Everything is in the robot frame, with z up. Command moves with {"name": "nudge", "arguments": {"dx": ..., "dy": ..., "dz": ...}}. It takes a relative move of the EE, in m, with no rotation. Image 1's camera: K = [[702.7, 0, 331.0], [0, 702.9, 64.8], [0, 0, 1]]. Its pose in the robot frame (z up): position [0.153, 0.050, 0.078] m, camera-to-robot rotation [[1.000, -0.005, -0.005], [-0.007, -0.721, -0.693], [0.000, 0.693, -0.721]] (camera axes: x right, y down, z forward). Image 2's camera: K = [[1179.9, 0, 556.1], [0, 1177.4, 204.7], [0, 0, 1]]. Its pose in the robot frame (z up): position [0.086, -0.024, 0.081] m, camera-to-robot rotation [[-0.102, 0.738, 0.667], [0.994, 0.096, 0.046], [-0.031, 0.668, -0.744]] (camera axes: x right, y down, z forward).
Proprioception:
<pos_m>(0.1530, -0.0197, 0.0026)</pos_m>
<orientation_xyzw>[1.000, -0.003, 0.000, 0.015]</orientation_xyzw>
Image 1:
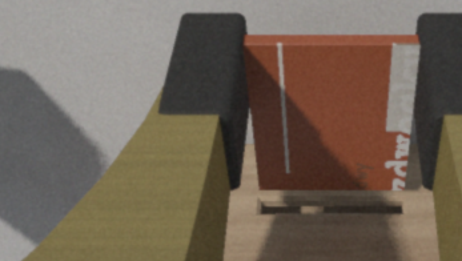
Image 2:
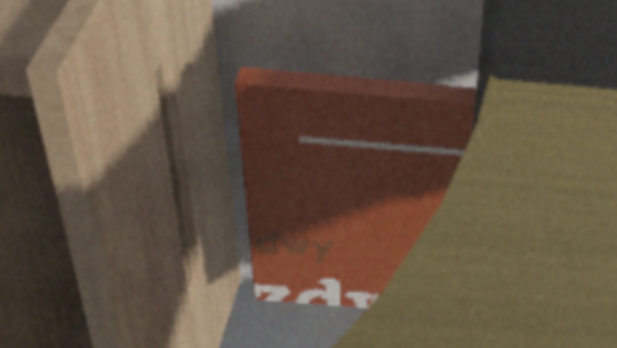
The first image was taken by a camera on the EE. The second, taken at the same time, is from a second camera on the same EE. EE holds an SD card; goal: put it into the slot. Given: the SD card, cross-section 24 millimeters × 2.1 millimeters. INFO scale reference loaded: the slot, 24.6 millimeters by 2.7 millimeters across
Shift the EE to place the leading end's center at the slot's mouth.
{"name": "nudge", "arguments": {"dx": 0.0000, "dy": -0.0054, "dz": 0.0000}}
